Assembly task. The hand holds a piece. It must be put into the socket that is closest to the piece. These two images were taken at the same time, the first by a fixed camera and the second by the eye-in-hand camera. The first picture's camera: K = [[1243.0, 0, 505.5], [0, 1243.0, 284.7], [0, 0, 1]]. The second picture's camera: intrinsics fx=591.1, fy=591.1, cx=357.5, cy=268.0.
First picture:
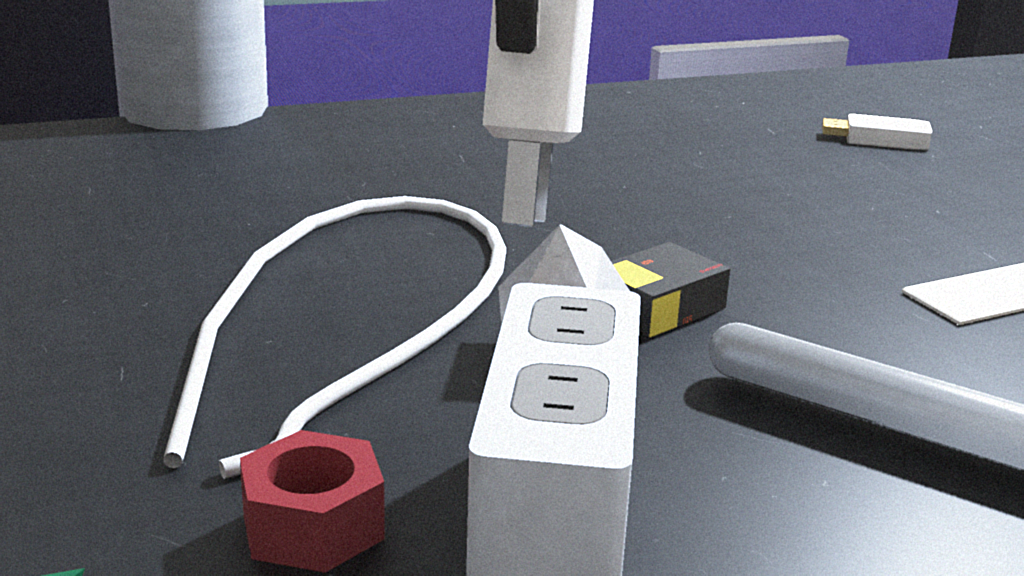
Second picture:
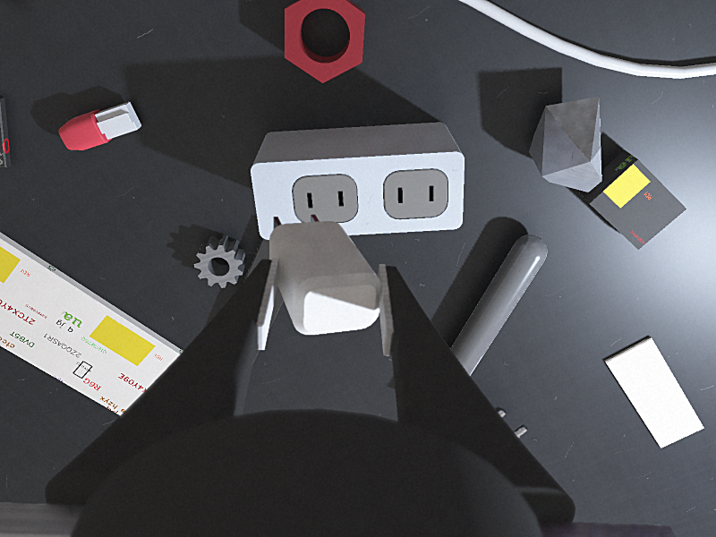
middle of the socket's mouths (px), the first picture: (560, 392)
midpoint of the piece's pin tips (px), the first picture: (524, 222)
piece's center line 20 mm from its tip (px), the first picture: (533, 124)
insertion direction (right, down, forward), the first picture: [-0.03, 0.91, 0.42]
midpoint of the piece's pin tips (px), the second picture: (294, 223)
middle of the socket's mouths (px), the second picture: (325, 199)
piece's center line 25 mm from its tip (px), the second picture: (311, 256)
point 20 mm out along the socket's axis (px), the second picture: (323, 219)
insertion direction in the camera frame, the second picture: [-0.02, -0.47, 0.88]
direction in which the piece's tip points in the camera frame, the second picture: [-0.30, -0.45, 0.84]
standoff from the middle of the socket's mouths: 43.6 mm
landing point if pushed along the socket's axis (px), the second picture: (302, 179)
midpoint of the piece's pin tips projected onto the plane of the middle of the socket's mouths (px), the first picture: (516, 407)
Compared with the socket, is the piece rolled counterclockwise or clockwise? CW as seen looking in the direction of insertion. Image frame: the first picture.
clockwise
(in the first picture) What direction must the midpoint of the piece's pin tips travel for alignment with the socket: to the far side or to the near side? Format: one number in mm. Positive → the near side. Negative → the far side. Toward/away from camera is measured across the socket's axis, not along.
-7.9
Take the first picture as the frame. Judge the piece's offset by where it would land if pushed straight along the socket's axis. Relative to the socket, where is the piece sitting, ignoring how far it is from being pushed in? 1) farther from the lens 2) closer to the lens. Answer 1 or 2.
2
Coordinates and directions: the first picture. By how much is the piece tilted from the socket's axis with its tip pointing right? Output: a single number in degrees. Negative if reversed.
-2
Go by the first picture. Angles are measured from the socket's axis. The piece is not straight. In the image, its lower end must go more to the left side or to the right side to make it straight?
right
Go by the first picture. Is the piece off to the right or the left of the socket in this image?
The left
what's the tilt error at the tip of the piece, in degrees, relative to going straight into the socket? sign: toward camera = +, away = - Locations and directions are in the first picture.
+17°
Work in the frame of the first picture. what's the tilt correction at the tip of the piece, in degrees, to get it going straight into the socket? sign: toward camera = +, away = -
-17°
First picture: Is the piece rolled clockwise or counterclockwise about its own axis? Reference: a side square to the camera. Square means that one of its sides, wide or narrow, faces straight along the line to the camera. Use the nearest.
clockwise
